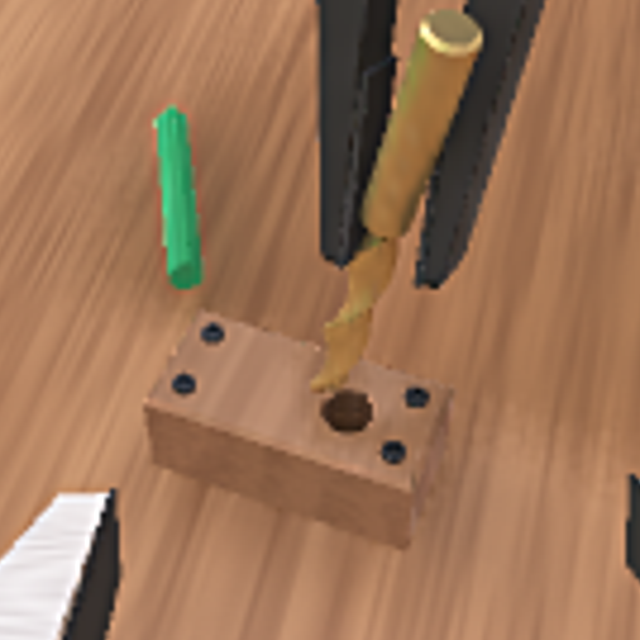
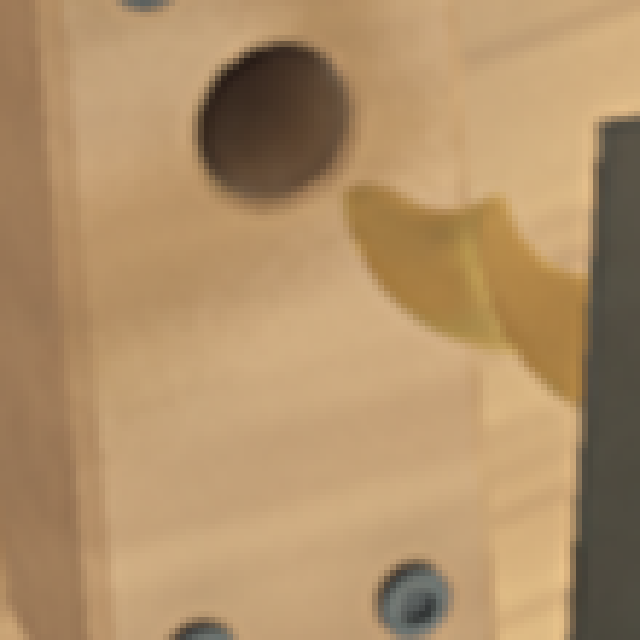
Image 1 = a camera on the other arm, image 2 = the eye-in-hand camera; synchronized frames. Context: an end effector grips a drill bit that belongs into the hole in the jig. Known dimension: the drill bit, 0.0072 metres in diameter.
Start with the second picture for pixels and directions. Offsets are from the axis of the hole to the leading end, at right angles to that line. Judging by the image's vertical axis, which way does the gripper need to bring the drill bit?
Up

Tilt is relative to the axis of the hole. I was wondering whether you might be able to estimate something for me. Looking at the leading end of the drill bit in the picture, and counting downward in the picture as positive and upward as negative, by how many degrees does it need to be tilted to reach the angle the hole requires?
-10°

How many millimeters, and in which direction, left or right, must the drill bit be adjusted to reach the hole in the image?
3.0 mm, left
